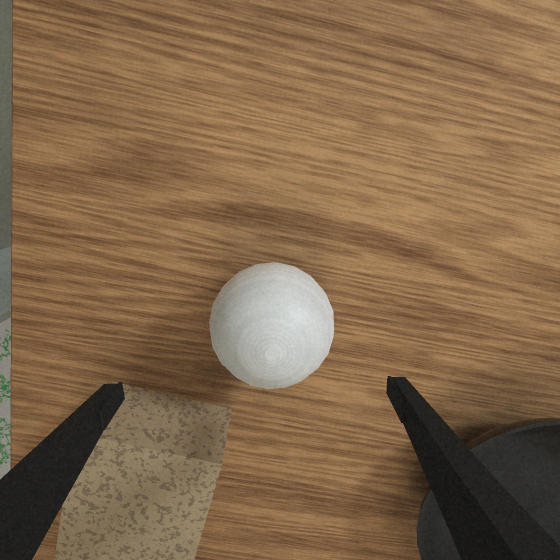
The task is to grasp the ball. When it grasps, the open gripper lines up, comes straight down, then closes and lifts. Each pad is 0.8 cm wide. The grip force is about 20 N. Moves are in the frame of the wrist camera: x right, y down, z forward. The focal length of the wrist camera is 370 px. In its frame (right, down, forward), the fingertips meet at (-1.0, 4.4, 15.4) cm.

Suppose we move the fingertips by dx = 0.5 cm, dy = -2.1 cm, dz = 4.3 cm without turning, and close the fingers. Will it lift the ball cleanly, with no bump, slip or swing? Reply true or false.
true

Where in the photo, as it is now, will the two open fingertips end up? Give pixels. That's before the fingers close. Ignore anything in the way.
(167, 326) and (371, 322)

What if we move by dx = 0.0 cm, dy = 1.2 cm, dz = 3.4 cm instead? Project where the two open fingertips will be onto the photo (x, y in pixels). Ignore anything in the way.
(152, 393) and (367, 388)

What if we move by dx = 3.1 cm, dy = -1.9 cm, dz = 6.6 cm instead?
(223, 324) and (407, 320)

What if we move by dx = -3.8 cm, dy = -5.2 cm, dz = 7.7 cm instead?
(115, 270) and (290, 266)

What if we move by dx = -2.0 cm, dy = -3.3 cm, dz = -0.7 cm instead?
(64, 312) and (340, 306)

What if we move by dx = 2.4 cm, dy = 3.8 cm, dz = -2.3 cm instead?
(165, 517) and (473, 509)

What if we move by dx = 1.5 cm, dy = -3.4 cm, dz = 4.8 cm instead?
(189, 301) and (389, 296)

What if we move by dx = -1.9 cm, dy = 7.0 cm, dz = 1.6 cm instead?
(96, 532) and (334, 526)

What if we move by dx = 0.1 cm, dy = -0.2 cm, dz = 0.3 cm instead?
(129, 384) and (385, 378)
